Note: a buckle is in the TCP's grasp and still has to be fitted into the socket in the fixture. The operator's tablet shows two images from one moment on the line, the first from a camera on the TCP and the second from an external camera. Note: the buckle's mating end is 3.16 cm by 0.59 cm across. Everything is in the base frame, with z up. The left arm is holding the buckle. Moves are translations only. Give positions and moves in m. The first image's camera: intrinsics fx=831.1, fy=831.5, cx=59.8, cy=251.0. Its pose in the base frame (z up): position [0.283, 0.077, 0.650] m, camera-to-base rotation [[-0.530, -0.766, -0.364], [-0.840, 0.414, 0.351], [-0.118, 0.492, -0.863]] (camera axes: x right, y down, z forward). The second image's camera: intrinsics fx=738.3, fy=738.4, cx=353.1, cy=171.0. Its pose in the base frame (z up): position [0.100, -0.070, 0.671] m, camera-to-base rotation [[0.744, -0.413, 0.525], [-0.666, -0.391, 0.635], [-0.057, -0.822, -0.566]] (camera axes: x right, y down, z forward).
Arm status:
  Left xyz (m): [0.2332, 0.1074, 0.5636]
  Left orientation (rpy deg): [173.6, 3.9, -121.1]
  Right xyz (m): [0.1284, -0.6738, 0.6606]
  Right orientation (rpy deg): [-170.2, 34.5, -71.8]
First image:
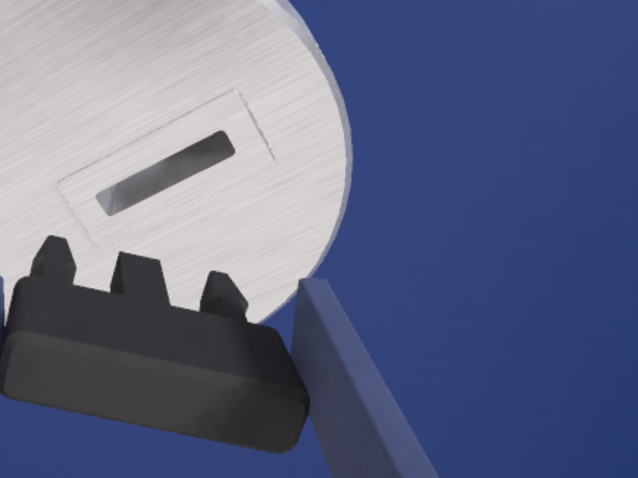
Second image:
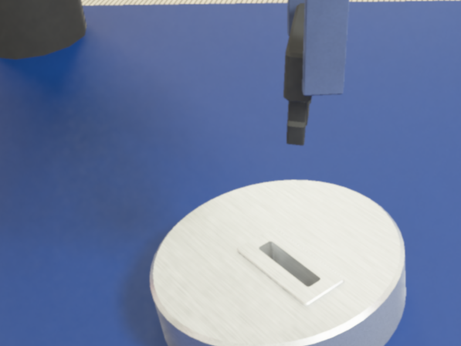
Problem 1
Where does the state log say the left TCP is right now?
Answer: [0.2332, 0.1074, 0.5636]
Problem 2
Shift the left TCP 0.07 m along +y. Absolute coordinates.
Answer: [0.2332, 0.1774, 0.5636]
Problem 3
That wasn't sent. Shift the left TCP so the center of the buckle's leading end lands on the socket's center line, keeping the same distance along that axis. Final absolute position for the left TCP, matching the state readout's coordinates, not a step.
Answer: [0.2219, 0.1093, 0.5636]
